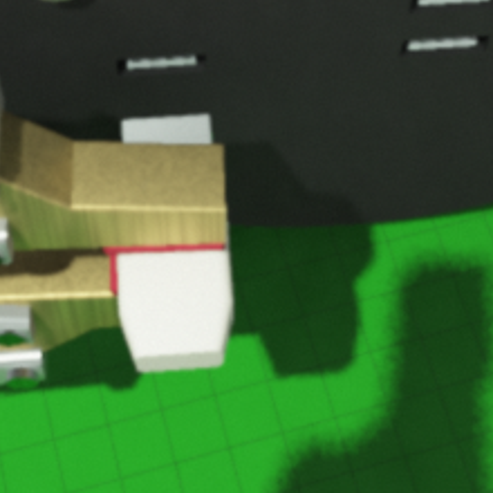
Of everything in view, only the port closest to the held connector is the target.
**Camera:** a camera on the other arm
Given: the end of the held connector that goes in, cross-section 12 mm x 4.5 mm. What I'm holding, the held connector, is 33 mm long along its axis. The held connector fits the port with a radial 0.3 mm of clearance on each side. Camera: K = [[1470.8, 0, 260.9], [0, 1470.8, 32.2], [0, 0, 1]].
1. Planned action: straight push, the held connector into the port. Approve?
Yes. It's lined up and straight, so push it straight in.
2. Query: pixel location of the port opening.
(161, 65)
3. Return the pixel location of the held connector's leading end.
(166, 123)
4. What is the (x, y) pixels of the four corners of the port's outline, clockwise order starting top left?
(116, 60), (205, 54), (206, 71), (118, 76)
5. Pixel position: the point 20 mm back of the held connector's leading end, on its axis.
(174, 260)
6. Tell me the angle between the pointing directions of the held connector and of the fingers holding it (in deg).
92
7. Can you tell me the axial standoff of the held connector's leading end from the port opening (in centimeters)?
0.91
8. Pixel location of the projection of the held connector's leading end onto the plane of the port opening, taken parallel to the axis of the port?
(162, 65)
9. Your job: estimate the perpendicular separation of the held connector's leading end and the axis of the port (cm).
0.02
